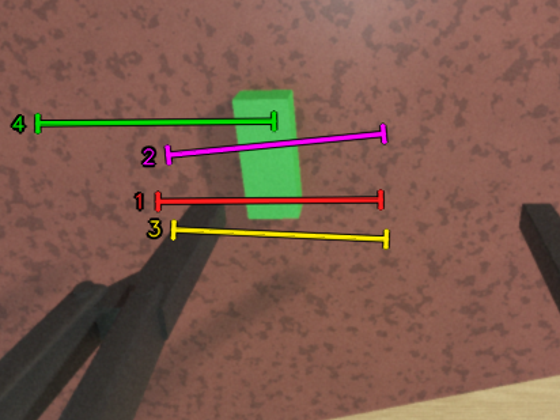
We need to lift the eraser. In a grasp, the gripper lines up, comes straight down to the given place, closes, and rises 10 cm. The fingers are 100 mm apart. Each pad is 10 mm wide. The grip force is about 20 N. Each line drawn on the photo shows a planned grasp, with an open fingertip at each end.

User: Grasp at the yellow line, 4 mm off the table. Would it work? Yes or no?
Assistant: No
